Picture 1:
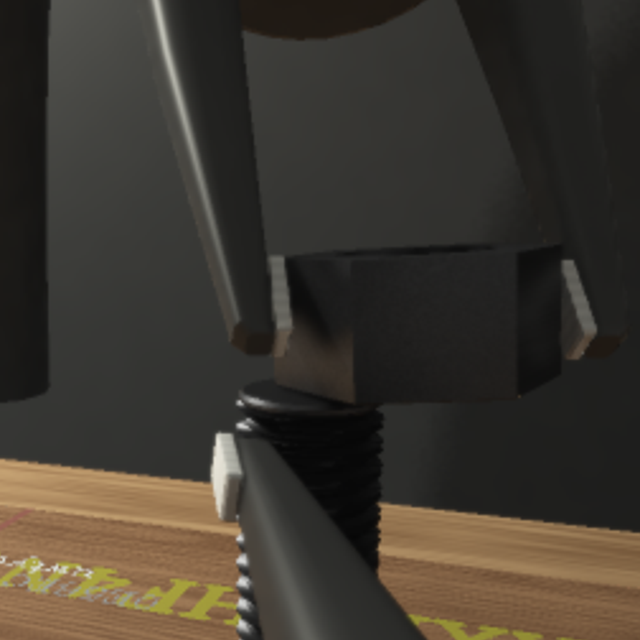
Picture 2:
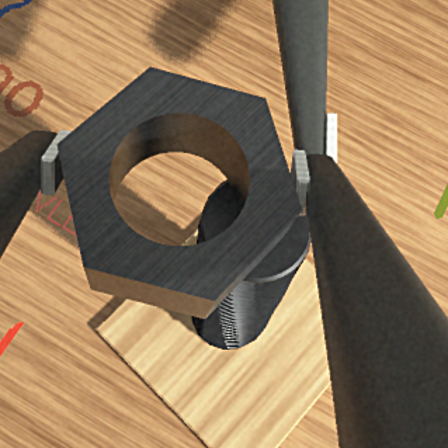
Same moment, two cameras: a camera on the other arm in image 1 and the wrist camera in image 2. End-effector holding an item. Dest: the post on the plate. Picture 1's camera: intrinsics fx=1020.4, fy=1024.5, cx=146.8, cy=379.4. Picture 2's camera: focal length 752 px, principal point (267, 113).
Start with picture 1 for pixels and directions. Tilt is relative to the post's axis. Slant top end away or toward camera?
toward

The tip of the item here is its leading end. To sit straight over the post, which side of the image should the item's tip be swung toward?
Left

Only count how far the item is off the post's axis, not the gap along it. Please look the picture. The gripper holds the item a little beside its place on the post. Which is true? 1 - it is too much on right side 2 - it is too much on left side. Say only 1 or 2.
1

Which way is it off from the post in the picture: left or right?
Right
